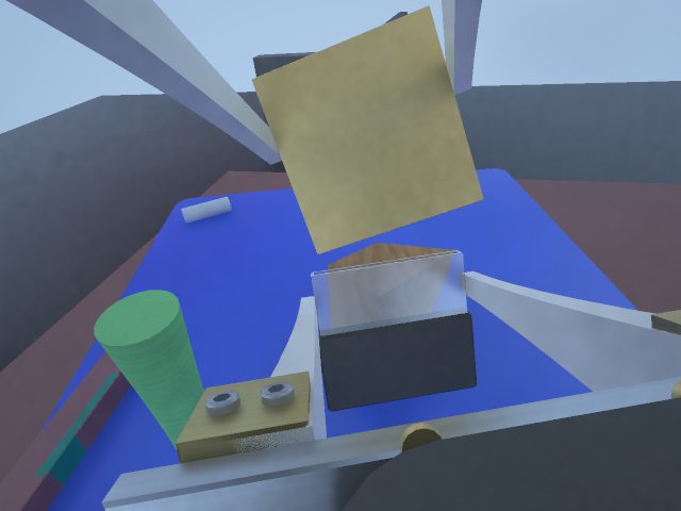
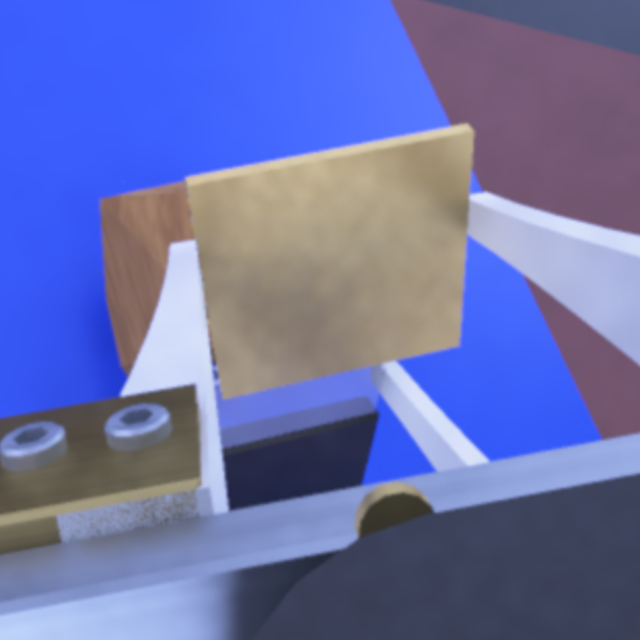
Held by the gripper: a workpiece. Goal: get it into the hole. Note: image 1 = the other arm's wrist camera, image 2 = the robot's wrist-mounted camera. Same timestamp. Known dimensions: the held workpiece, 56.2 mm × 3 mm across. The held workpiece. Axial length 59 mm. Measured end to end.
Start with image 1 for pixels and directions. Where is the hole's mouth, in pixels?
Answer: (386, 262)
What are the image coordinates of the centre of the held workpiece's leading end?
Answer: (397, 227)
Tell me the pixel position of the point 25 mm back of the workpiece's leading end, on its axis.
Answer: (373, 153)
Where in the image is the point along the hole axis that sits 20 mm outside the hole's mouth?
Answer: (380, 211)
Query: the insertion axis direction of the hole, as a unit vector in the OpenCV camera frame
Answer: [0.14, 0.97, 0.21]
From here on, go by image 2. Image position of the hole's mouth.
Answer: (288, 359)
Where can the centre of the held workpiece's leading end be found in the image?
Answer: (341, 368)
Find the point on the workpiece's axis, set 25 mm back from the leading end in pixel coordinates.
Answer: (337, 286)
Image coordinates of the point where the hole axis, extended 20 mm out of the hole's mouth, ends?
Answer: (298, 299)
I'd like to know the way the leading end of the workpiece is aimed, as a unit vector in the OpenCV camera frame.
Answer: [0.09, 0.83, 0.55]
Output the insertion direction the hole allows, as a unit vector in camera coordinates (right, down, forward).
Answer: [-0.11, 0.86, 0.49]
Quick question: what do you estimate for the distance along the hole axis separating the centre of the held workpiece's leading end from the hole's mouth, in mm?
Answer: 17
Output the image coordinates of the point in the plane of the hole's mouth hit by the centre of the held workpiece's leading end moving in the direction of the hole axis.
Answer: (330, 420)
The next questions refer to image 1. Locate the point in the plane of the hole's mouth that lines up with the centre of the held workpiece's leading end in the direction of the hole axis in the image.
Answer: (403, 276)
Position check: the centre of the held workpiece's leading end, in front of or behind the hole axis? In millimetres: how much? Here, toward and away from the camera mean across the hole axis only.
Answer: 21 mm in front
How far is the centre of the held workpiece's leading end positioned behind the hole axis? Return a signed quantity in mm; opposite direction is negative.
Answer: -21
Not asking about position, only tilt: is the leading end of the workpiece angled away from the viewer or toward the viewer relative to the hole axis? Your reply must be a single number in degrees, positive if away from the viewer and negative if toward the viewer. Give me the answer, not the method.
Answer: 2
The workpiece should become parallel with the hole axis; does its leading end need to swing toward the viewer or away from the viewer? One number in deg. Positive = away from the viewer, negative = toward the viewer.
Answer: -2
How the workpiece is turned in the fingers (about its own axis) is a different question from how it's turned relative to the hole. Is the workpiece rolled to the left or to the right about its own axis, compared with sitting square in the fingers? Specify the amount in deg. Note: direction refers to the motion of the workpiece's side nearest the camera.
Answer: 3 degrees right
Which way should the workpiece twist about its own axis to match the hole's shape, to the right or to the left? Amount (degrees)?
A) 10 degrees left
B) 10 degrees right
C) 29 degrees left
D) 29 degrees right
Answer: B
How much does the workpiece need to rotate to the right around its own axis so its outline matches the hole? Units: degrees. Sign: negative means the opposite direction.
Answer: 10
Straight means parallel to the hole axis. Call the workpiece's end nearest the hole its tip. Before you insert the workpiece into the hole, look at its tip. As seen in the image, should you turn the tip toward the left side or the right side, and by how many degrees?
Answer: The left side, 12 degrees
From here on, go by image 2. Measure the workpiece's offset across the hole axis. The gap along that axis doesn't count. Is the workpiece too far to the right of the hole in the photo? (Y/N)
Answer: Y
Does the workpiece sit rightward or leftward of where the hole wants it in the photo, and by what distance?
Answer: Rightward, 13 mm
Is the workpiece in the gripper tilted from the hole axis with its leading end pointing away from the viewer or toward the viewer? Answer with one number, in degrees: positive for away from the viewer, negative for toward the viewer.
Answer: 6
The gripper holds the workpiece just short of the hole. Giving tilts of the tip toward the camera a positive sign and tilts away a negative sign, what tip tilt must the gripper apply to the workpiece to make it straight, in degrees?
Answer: +6°
